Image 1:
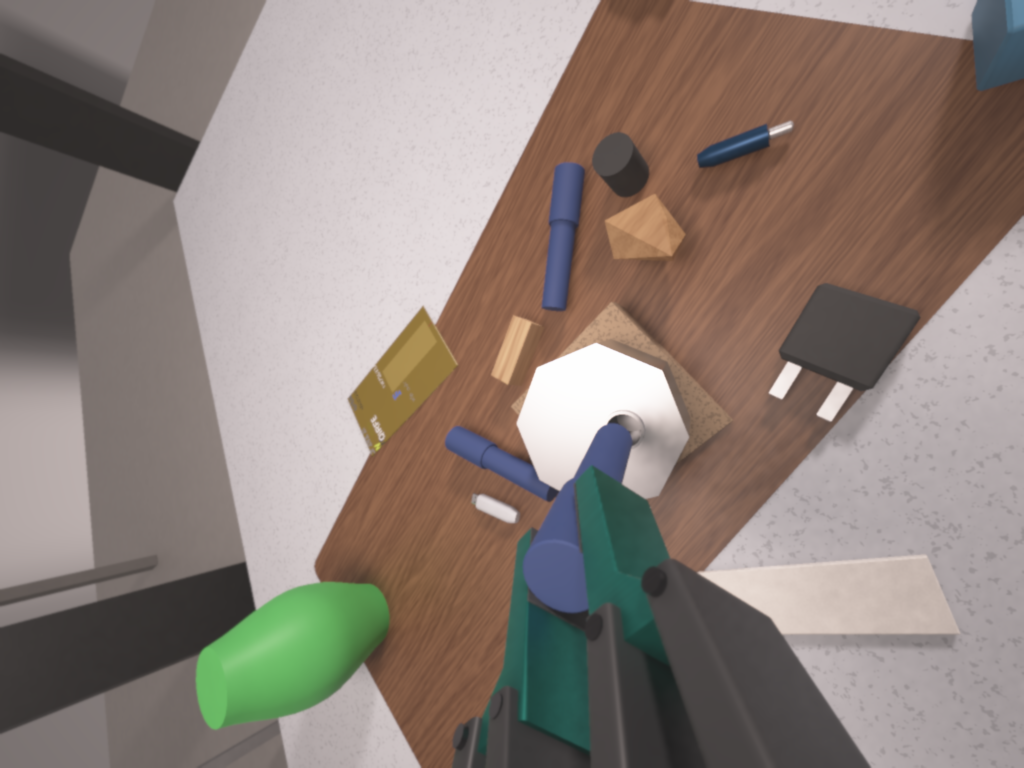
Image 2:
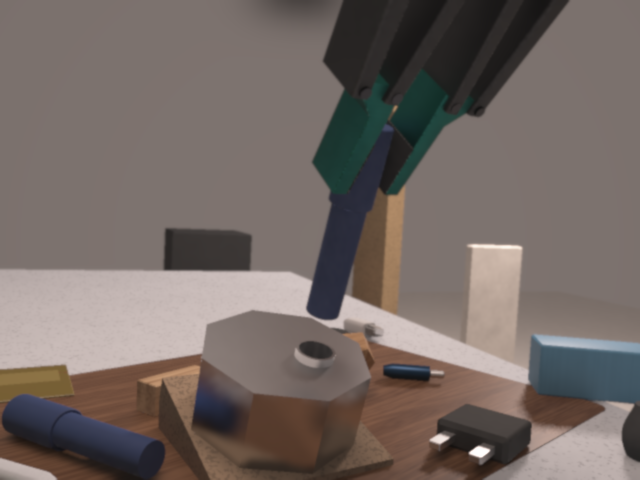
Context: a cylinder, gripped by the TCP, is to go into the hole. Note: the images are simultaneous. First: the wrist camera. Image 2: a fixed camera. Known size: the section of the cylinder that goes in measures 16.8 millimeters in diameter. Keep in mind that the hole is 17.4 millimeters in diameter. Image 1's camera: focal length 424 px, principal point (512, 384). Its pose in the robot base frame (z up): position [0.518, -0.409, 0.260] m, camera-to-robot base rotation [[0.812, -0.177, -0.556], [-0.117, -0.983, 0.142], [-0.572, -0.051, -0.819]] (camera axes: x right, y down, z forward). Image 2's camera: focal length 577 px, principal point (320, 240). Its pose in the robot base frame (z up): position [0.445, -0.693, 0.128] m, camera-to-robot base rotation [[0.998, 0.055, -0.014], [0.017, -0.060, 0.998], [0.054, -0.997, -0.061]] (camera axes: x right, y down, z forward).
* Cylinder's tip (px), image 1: (613, 441)
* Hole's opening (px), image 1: (623, 431)
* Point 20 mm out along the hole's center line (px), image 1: (615, 442)
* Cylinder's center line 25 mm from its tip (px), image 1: (604, 463)
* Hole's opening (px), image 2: (315, 349)
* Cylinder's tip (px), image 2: (322, 311)
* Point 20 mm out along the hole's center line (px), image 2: (323, 313)
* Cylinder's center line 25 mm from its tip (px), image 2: (334, 266)
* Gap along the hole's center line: 21 mm
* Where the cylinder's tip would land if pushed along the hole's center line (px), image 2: (314, 348)
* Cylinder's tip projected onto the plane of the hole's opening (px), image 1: (620, 429)
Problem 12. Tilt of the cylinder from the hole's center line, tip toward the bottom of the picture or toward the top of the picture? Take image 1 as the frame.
Up
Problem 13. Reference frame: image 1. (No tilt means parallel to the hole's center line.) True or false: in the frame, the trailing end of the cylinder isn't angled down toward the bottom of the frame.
False
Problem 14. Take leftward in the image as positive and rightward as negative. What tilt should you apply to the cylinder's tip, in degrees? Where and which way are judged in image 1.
-3°
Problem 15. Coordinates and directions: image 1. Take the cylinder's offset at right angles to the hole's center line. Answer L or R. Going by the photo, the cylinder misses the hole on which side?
L
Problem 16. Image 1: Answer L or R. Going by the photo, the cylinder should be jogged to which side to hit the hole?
R
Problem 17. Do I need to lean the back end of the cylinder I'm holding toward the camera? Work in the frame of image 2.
No.
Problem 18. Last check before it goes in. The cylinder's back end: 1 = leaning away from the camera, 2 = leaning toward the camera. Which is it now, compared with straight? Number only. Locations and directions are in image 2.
2
